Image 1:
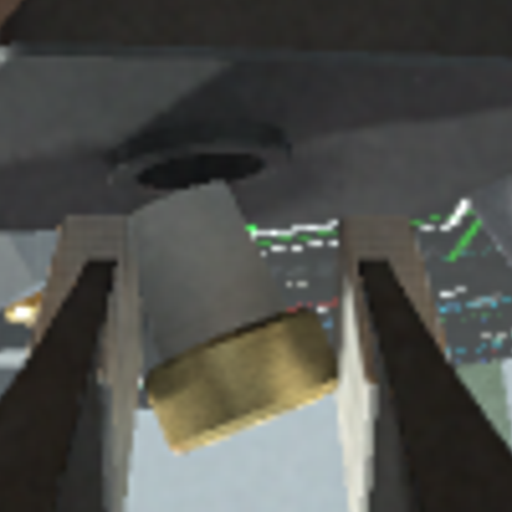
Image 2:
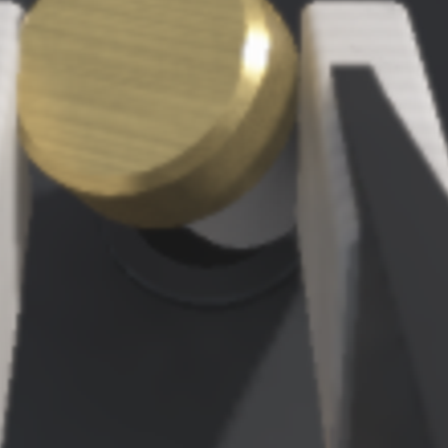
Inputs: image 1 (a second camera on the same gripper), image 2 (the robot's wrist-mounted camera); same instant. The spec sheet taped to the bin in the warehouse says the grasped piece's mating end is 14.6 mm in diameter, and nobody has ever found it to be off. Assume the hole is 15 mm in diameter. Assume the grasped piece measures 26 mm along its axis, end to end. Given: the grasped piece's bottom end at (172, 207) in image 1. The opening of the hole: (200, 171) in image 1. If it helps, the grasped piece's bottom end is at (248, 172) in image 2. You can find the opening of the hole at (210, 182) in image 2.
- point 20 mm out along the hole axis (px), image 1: (223, 348)
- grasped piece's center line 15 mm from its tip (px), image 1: (223, 332)
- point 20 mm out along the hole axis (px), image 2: (183, 95)
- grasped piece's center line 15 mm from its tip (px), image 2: (182, 107)
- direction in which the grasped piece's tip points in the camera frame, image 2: [0.38, 0.47, 0.80]
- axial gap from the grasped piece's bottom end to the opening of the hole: 4 mm
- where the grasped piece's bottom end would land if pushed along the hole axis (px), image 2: (251, 186)
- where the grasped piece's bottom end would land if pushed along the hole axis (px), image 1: (168, 174)
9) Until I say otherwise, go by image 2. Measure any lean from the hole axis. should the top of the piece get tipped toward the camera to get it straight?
yes
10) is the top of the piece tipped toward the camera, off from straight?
no
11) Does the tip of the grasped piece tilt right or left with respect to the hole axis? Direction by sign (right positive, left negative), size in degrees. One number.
+14
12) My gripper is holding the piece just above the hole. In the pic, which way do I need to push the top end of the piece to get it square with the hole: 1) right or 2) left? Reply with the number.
1
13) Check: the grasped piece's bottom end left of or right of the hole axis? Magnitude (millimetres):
3 mm right
